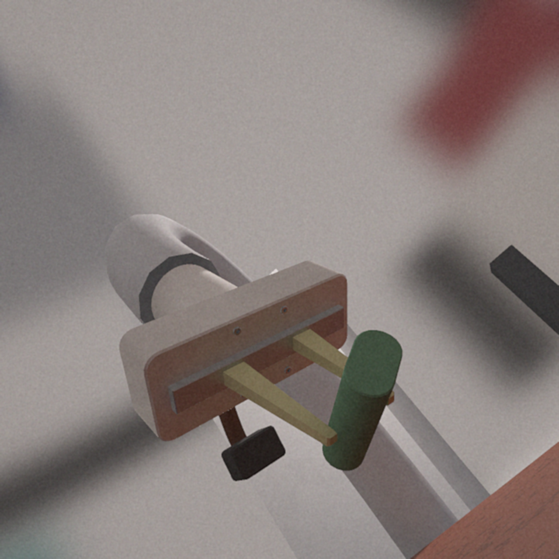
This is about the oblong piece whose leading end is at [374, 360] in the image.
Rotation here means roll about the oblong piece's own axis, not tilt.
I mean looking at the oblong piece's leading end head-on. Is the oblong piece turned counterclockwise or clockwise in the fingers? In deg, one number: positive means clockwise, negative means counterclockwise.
-31
